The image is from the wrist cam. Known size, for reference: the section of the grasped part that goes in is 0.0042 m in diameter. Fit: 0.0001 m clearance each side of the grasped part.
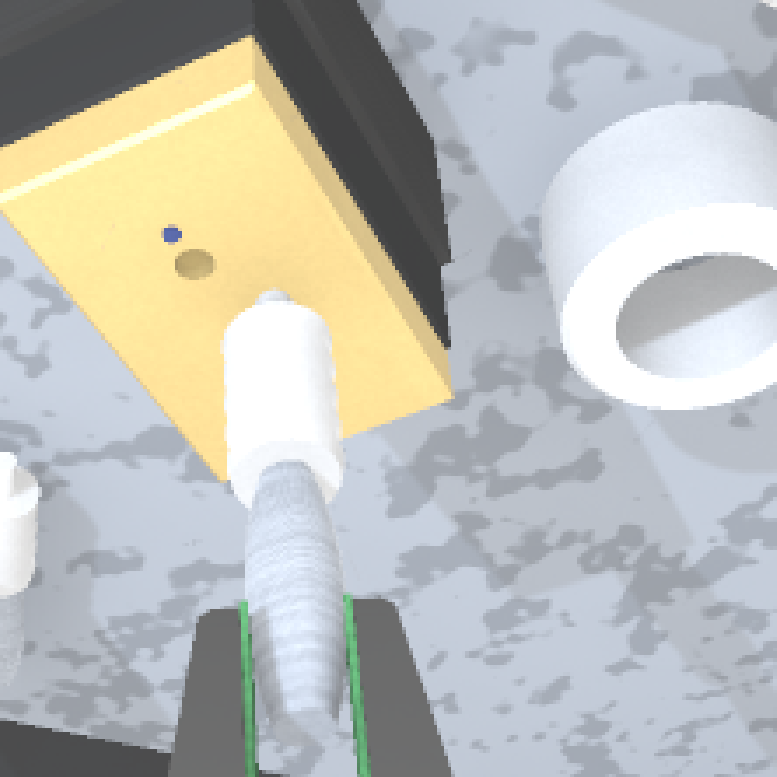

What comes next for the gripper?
Tilt the grasped part's tail end 5° away from the camera, pivoting on its tip. Shift the grasped part 8 mm left and 5 mm toward the camera. Then push it straight in.
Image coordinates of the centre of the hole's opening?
(194, 264)
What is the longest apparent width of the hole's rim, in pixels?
41 px
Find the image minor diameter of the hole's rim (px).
31 px
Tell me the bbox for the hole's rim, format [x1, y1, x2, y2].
[174, 248, 215, 279]
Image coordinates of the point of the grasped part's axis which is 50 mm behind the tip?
(299, 654)
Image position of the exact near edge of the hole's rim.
(194, 248)
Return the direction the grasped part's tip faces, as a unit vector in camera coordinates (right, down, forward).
[-0.03, -0.69, 0.73]
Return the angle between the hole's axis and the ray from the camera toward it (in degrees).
42°
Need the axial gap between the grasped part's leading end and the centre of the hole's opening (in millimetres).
2 mm
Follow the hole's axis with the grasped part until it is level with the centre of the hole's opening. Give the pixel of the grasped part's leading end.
(273, 293)
